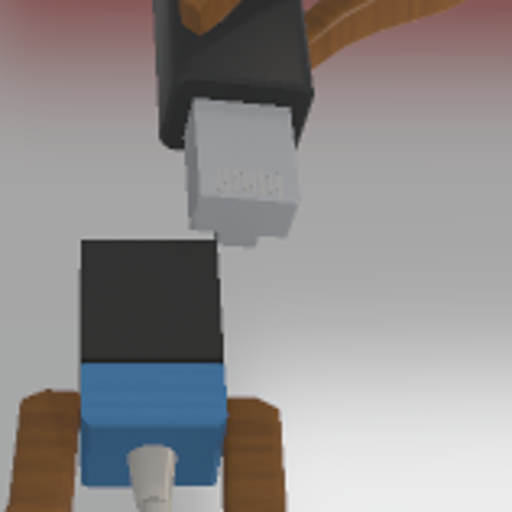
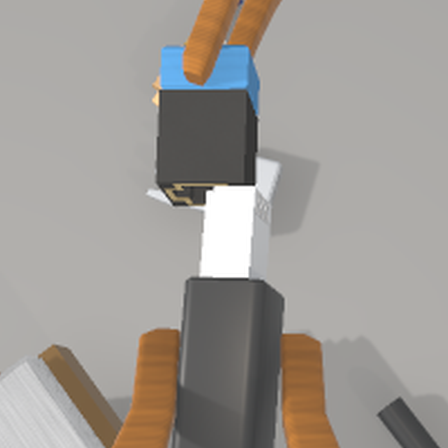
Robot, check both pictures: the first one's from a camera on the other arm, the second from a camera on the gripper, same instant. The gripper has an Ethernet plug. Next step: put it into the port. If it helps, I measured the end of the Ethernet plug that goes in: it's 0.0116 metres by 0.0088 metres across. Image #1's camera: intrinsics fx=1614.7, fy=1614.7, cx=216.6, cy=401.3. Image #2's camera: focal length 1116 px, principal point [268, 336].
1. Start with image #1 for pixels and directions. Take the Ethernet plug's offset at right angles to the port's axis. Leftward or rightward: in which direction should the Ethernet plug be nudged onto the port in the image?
Leftward

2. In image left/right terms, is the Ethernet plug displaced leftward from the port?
No

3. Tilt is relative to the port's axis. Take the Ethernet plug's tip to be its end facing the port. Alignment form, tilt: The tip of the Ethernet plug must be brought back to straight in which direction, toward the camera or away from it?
The tip must be brought back 2° away from the camera.

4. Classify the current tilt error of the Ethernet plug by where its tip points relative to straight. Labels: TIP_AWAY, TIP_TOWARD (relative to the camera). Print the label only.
TIP_TOWARD

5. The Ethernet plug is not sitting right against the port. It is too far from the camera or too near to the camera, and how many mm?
Too near to the camera, by 6.8 mm.

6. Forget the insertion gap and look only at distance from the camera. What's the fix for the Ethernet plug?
Move it away from the camera.

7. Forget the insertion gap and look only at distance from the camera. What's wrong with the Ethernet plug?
Too close to the camera.
